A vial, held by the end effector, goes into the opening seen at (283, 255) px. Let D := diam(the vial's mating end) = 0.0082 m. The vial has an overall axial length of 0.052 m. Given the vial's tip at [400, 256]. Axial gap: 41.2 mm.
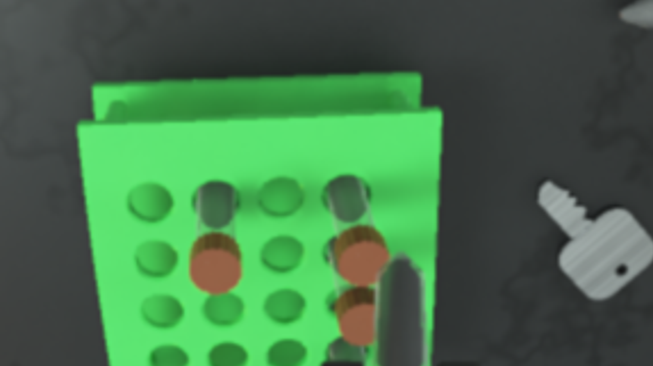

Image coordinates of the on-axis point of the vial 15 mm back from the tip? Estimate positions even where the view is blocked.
[400, 306]
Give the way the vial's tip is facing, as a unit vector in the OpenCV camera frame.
[0.00, -0.36, 0.93]
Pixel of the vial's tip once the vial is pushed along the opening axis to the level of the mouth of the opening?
[367, 158]
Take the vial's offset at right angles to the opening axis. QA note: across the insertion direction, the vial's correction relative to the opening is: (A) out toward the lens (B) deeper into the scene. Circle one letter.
B
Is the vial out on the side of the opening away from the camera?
No
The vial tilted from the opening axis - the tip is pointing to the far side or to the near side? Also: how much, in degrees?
0.7° to the near side
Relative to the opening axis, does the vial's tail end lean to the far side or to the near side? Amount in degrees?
0.7° to the far side
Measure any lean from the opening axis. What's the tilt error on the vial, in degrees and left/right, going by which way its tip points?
10.2° right
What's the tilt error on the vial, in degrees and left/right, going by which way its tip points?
10.2° right
